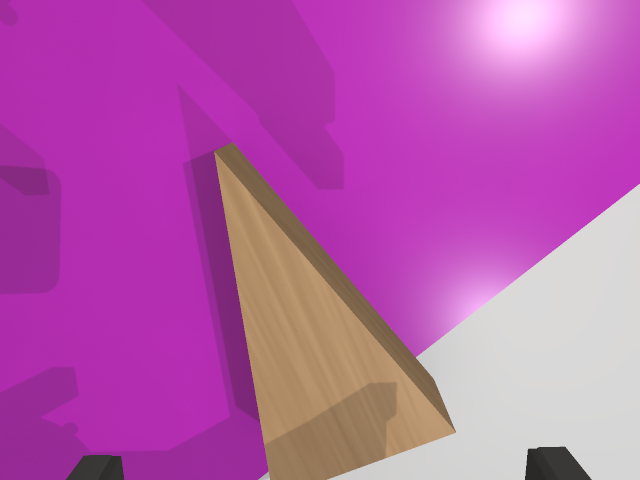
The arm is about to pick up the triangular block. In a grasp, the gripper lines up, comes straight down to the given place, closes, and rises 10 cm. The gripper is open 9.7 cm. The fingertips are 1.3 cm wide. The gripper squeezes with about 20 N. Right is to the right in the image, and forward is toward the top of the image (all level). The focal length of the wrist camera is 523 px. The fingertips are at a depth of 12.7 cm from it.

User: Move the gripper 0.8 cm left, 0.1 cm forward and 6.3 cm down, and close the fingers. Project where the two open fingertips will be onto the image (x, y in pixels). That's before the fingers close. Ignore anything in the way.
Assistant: (163, 353) and (434, 348)

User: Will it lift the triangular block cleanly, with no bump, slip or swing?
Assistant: No.

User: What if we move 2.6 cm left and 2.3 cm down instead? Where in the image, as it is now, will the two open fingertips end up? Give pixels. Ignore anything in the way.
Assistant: (61, 422) and (402, 415)

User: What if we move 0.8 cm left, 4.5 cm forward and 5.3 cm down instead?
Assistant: (146, 242) and (450, 237)
